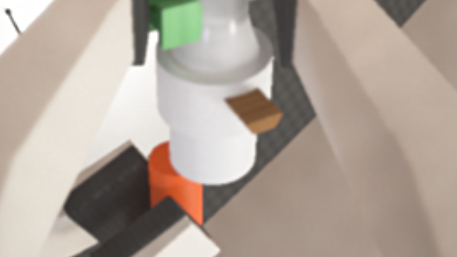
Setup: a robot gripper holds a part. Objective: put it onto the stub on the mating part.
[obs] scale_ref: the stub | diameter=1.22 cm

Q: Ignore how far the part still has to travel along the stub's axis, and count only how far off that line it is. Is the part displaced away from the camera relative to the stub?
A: No
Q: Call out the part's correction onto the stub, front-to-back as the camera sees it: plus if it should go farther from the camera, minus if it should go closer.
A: +8.5 mm
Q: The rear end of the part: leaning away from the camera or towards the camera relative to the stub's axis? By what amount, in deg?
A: 0°
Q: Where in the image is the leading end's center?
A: [212, 155]
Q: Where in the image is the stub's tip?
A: [175, 157]
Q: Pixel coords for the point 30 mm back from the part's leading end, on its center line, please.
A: [213, 41]
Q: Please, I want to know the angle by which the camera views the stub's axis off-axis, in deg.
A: 46°
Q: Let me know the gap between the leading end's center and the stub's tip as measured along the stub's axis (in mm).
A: 8.7 mm
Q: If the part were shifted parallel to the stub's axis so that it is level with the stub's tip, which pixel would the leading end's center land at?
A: [211, 183]
